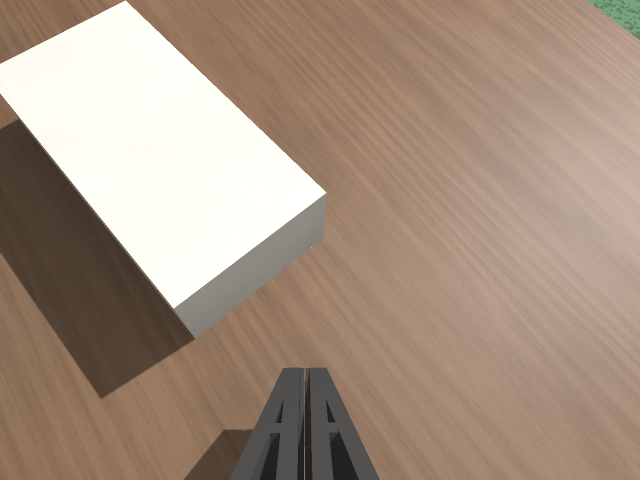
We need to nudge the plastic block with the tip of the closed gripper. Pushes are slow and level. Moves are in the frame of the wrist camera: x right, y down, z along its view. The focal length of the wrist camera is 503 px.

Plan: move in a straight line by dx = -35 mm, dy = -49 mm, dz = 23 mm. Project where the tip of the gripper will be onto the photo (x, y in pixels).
(185, 198)

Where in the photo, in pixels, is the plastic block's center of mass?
(157, 157)

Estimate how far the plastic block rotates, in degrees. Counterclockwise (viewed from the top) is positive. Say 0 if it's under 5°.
0
